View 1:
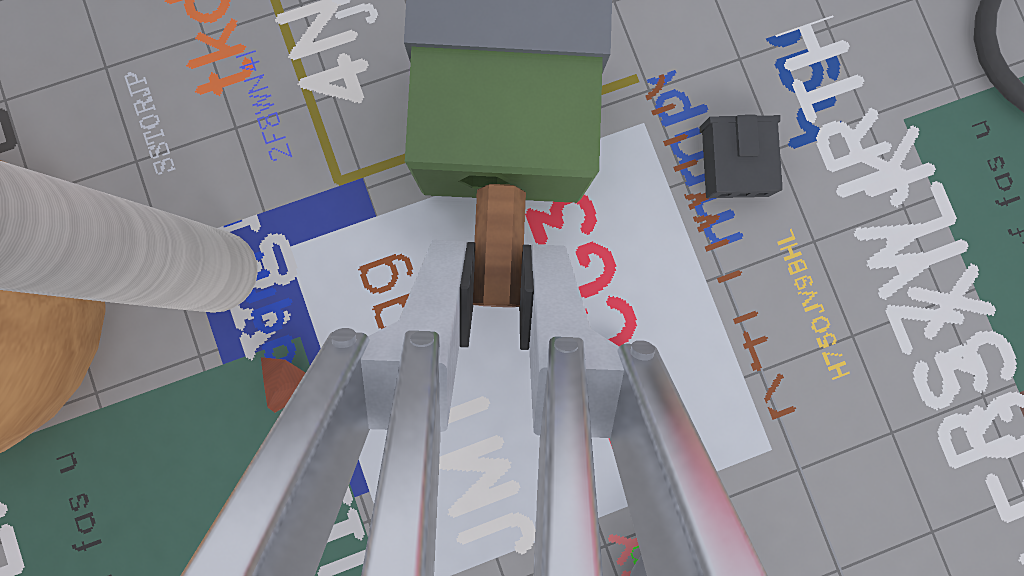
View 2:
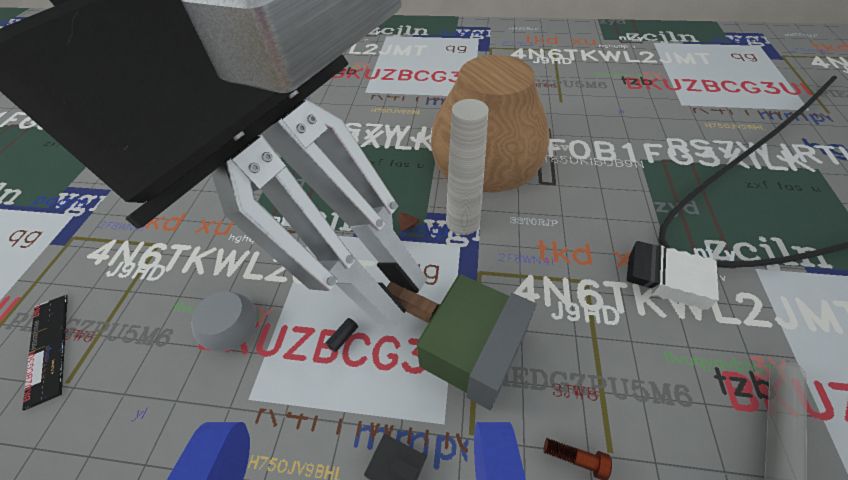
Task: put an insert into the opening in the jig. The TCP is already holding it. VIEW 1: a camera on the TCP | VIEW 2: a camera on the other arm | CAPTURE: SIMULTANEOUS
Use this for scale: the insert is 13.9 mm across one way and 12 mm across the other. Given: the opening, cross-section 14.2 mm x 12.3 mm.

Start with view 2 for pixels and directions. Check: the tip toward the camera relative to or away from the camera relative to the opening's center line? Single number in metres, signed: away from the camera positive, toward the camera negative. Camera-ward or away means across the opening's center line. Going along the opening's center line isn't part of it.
-0.003
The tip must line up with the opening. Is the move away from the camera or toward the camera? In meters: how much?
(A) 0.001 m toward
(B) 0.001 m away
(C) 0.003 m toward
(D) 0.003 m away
D
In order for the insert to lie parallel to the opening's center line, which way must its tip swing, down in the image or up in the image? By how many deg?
0 deg
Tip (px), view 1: [501, 189]
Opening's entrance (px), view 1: [484, 182]
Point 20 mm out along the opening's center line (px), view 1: [480, 252]
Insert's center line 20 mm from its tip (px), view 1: [498, 259]
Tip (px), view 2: [435, 314]
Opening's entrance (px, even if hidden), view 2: [442, 309]
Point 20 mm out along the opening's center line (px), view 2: [413, 295]
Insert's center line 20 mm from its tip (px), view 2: [406, 299]
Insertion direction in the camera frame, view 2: [0.87, 0.37, -0.33]
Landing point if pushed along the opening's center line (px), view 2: [438, 315]
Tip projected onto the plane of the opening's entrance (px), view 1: [501, 182]
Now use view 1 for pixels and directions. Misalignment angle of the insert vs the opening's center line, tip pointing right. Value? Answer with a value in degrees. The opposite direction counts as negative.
0
